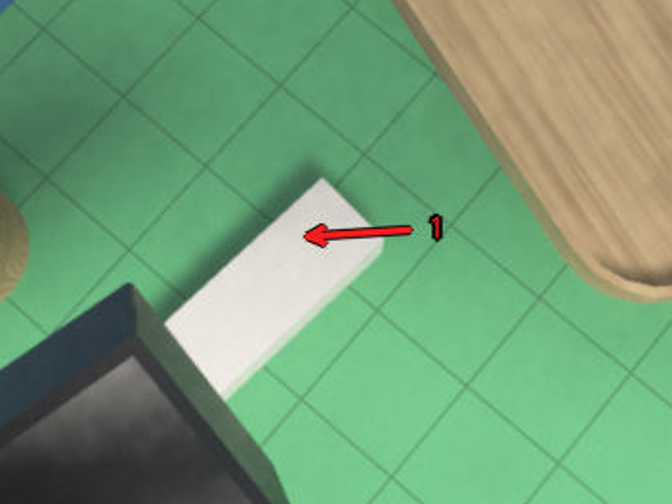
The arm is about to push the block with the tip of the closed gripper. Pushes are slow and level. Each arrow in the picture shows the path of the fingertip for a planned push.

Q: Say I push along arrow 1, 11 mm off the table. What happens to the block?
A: It slides, and turns counterclockwise by about 15° (seen from above).
